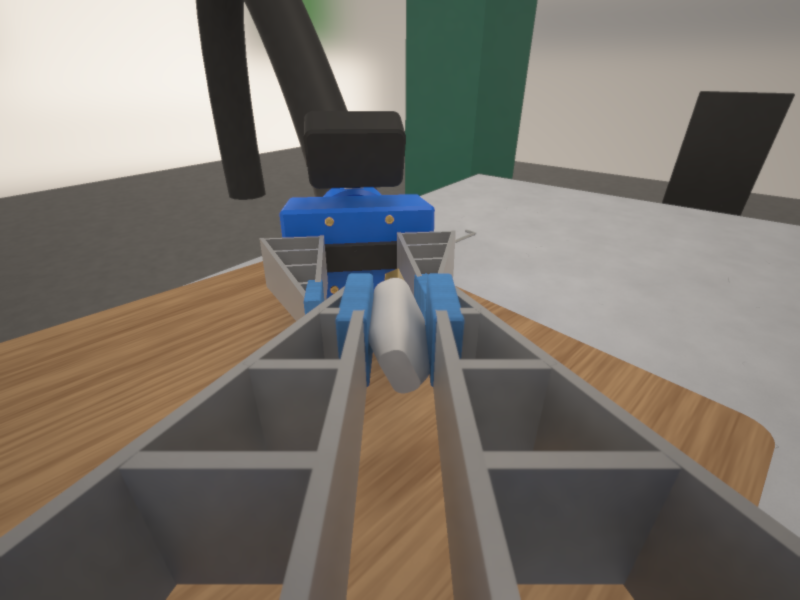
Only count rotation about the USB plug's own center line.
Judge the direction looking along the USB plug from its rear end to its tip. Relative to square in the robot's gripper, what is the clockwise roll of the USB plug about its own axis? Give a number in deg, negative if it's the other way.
-24
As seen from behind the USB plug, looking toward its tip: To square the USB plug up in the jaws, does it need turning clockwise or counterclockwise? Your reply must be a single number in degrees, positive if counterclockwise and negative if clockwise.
-24
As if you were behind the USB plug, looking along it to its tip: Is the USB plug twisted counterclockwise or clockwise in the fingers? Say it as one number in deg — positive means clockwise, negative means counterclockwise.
-24
